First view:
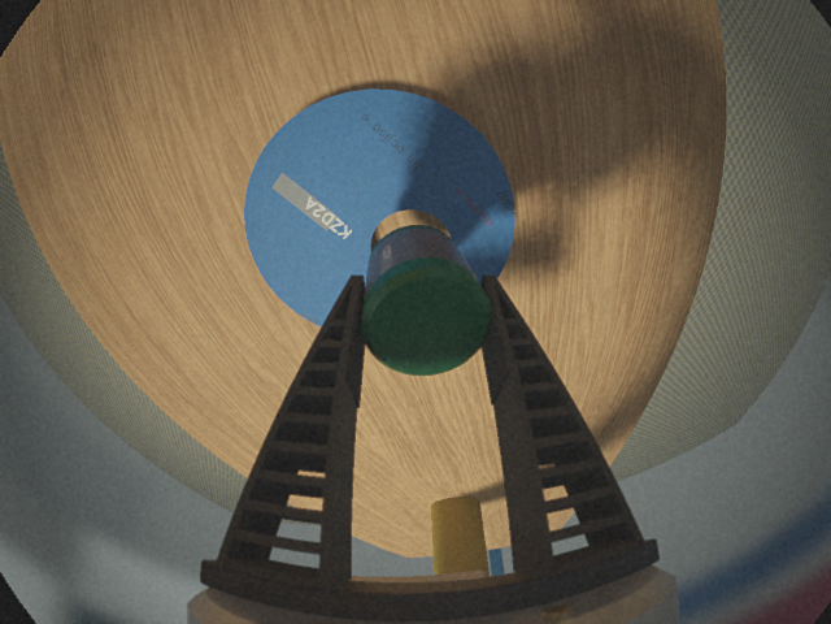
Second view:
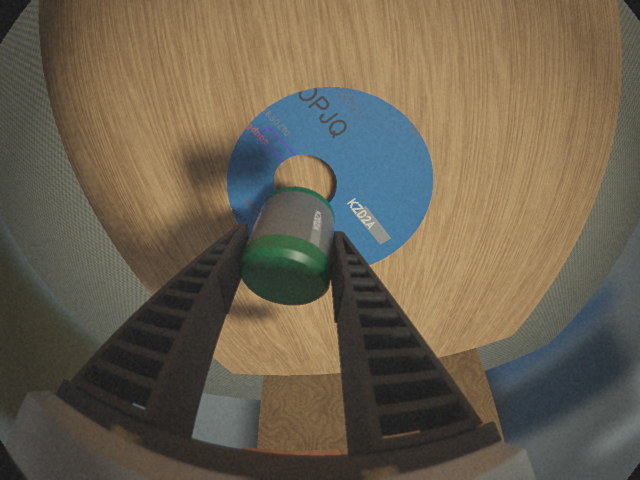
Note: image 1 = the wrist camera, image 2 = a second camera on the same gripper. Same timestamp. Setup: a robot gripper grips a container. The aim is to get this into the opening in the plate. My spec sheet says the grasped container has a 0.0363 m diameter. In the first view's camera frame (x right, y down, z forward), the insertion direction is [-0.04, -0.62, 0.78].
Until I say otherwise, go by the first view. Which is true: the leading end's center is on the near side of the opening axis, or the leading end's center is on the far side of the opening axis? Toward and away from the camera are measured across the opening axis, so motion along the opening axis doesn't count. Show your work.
The first view: leading end at [415, 268], opening at [411, 248]
The second view: leading end at [298, 215], opening at [304, 185]
Let g be the gap along the axis, d the offset away from the first view's camera, and s the offset to the right in the first view
s ≈ 1.5 mm
In the first view it looks 7.8 mm out along the axis: 0.44 g + 0.9 d - 0.01 s = 7.8
In the second view it looks 15.1 mm out along the axis: 0.43 g - 0.9 d + 0.06 s = 15.1
Solving: g = 26.2 mm, d = -4.1 mm
Answer: Near side
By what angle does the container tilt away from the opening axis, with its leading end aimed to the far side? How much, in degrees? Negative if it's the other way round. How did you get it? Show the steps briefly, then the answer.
If it were straight, the container would be seen about 30° from end-on
It's seen about 24° from end-on
Its tail end leans 30 - 24 = 6° to the near side, so its leading end points to the far side
Answer: +6
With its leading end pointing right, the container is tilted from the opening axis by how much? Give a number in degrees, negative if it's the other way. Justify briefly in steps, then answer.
Leading end at [415, 268]
30 mm back along its center line: [424, 309]
If it were straight, that would be at [416, 318]
The difference has a component of 7.7 px right
At about 3.3 px/mm, that's 7.7 / 3.3 = 2.3 mm
Its tail end leans asin(2.3 / 30) = 4° that way, so its leading end points left
Answer: -4
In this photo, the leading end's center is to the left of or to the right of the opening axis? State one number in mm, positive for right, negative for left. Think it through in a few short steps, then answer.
Leading end at [415, 268], opening at [411, 248]
Gap along the axis ≈ 26.0 mm
Pushed straight in, it lands at [414, 240]
Its miss has a component of 3.2 px right
Scale that way ≈ 2.17 px/mm
Offset = 3.2 / 2.17 = 1.5 mm
Answer: +1.5
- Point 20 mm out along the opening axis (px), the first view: [411, 270]
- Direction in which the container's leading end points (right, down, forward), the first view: [-0.12, -0.53, 0.84]
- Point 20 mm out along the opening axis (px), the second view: [302, 202]
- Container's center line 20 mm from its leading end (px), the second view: [291, 243]
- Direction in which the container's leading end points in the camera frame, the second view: [0.06, -0.70, 0.71]
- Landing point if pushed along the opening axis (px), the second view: [301, 191]
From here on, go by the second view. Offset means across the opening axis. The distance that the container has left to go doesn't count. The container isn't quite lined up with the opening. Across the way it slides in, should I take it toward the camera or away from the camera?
toward
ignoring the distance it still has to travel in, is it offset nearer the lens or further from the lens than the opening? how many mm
further from the lens, 4.2 mm
